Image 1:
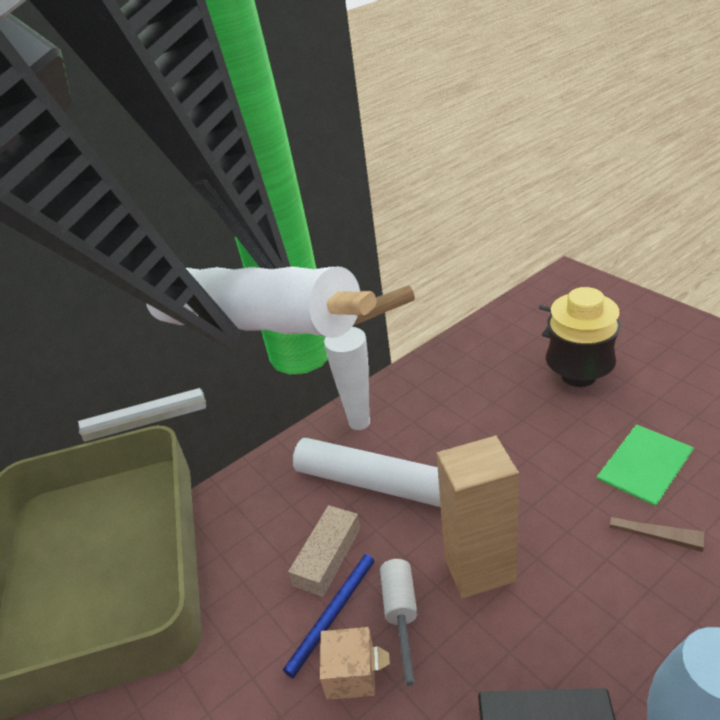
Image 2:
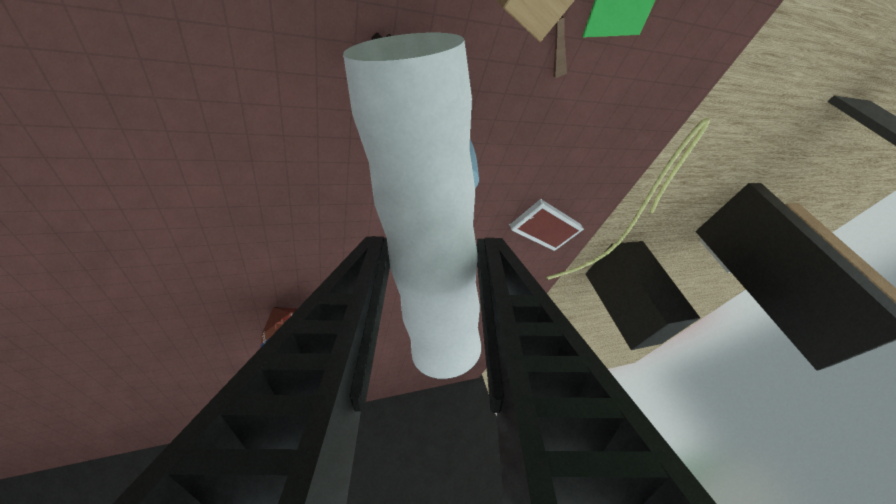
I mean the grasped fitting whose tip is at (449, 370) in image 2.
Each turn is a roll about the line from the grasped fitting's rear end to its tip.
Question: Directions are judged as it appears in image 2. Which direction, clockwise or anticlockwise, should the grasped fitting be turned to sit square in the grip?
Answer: Clockwise

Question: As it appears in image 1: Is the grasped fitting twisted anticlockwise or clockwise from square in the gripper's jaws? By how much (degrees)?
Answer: Clockwise, 17.2 degrees

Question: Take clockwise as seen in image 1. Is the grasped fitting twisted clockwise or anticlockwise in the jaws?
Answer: Clockwise

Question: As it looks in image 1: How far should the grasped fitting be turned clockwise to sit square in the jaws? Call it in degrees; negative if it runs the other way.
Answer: -17.2
